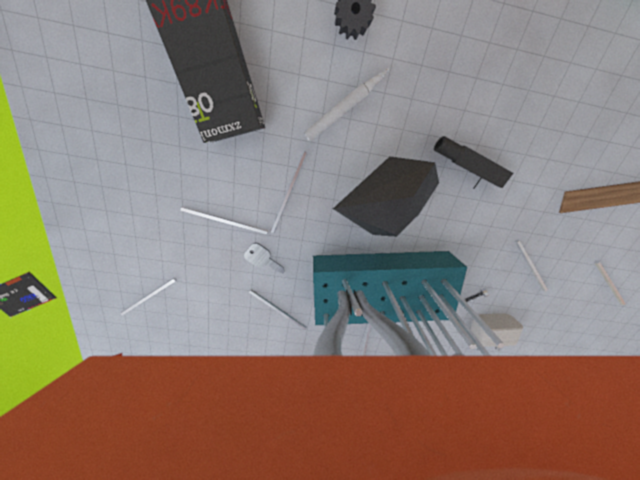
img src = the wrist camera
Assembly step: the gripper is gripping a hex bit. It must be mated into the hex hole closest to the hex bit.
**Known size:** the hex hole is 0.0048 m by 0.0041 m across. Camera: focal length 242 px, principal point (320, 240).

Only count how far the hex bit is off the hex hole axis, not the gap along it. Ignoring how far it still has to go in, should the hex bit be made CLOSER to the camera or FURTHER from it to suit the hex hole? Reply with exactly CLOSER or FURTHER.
FURTHER
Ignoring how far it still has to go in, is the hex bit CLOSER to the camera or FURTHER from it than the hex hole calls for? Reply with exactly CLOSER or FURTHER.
CLOSER
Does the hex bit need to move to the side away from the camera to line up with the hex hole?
Yes
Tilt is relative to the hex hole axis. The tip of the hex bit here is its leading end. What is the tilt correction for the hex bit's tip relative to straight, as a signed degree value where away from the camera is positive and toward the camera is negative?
-20°
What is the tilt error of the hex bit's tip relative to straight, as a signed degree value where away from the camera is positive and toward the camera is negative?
+20°
